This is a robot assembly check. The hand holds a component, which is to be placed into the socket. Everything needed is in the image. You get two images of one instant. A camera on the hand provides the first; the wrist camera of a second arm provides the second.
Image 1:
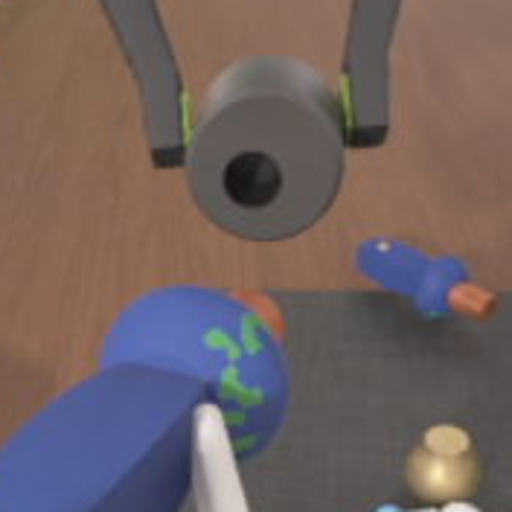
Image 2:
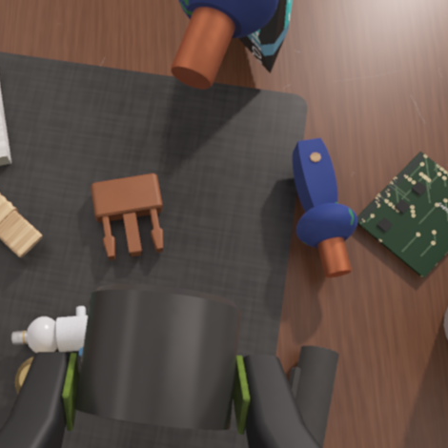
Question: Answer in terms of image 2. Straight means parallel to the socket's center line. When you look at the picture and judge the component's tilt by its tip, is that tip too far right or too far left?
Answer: The tip is too far left.
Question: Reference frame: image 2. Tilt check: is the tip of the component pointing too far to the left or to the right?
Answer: left
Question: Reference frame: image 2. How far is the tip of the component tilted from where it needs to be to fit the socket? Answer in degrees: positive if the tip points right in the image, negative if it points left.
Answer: -16°
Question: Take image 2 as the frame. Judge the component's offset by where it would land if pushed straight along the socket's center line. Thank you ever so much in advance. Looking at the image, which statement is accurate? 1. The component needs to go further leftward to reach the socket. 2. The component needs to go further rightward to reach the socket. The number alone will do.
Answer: 2
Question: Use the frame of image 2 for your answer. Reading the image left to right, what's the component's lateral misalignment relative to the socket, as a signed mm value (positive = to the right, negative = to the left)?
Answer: -3 mm
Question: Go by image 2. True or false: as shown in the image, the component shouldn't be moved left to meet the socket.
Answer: True
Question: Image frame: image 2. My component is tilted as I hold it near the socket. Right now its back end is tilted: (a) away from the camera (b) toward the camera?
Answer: b
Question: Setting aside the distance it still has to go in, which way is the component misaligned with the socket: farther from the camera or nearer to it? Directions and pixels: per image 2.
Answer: Farther
